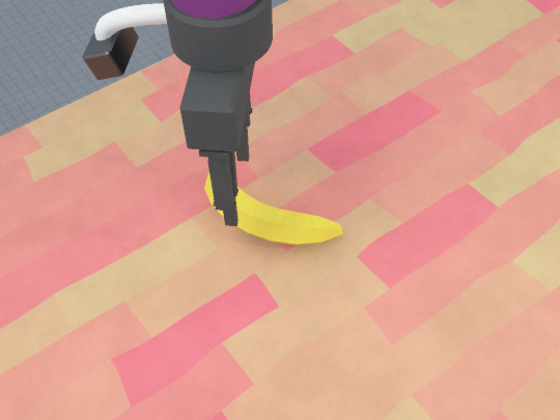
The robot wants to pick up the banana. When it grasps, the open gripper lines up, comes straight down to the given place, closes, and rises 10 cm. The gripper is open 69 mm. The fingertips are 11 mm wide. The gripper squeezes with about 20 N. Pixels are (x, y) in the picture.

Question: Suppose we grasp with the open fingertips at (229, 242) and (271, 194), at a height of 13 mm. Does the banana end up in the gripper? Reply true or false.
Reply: true
